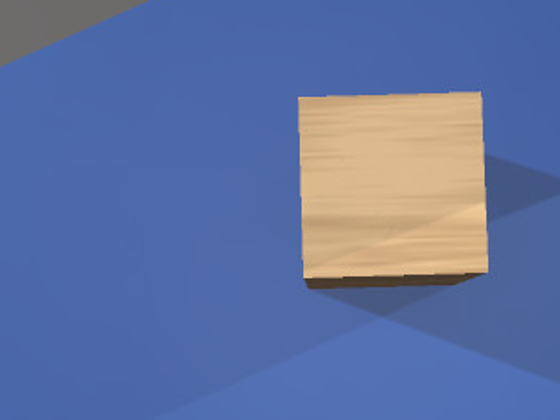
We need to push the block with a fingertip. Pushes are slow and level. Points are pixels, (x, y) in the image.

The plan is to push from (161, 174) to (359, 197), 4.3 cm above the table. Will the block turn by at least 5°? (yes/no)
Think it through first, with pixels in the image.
In the image, it goes mostly right.
The center of mass is at (385, 201).
The push's line passes through the center of mass.
Pushing right, through the center of mass, slides it with almost no turn.
Answer: no
